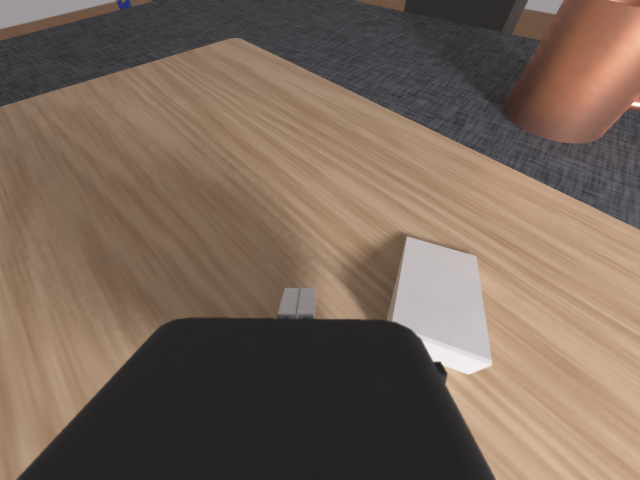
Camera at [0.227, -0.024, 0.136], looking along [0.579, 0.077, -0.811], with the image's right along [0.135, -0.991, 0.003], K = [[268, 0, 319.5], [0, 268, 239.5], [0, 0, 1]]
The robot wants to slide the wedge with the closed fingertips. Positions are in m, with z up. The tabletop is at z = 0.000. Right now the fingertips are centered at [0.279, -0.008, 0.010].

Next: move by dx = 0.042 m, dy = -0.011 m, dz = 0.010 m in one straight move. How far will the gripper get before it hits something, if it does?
All the way

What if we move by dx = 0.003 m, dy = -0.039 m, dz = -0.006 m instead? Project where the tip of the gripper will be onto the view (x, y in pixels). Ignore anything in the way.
[377, 307]
